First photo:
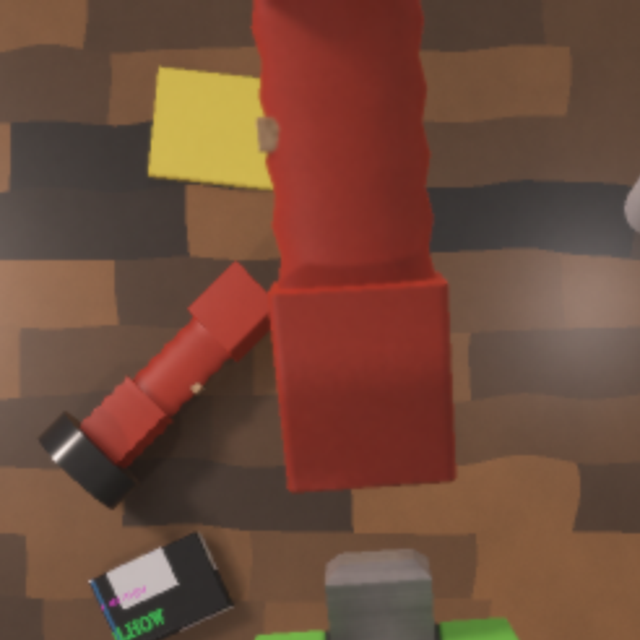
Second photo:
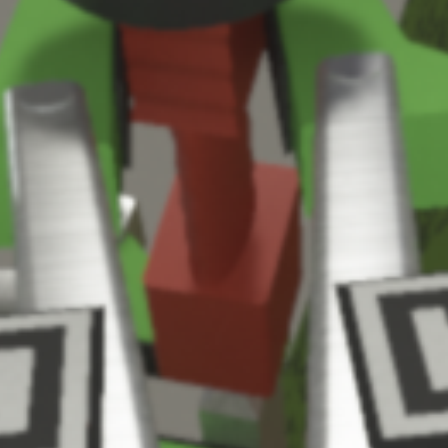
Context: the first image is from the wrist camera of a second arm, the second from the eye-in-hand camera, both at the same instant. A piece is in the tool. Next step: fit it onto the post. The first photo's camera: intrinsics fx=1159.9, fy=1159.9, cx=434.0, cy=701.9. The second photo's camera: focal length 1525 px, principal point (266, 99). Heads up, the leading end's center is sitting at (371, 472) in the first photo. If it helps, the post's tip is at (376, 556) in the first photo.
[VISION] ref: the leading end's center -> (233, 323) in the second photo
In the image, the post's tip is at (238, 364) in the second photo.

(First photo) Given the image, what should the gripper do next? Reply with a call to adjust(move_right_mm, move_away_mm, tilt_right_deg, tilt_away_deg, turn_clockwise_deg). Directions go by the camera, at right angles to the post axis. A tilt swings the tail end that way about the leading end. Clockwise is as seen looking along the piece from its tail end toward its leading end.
adjust(-0.2, 0.0, 0, 0, 0)
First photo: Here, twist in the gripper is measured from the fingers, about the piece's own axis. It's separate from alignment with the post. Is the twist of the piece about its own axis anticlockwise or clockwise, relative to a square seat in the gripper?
Clockwise
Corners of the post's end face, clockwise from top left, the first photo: (339, 553), (412, 548), (414, 559), (339, 564)
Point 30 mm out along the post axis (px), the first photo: (358, 310)
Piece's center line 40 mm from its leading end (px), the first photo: (344, 110)
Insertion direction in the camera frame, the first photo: [0.05, 0.90, 0.43]
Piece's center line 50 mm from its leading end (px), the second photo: (206, 71)
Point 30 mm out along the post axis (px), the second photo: (224, 238)
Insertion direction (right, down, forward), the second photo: [0.04, 0.64, 0.77]
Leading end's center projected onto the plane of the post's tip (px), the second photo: (238, 365)
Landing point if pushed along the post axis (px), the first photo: (377, 556)
